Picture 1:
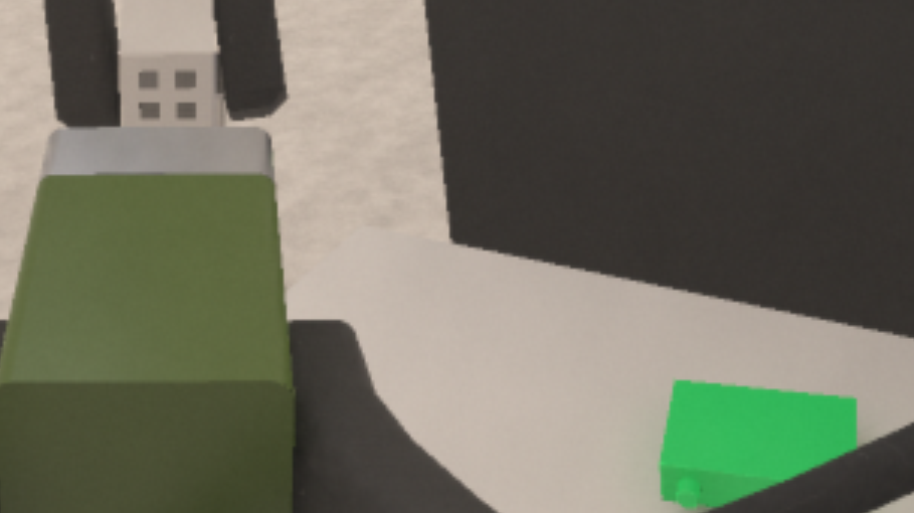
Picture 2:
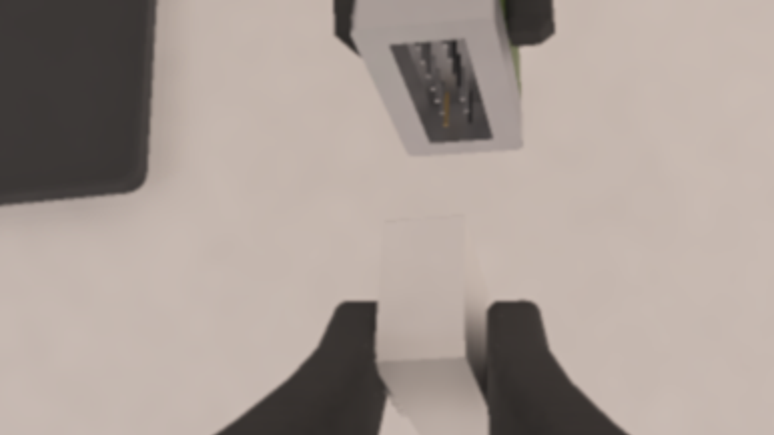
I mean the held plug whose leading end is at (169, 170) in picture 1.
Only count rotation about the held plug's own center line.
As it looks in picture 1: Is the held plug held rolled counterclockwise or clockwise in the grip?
clockwise
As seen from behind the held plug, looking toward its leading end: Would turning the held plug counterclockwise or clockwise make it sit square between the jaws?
clockwise
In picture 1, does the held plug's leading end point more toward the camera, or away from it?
toward
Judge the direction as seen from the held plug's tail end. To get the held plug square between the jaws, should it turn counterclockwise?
no
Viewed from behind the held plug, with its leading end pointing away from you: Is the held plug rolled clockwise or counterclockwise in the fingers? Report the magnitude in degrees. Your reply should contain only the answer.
8 degrees counterclockwise
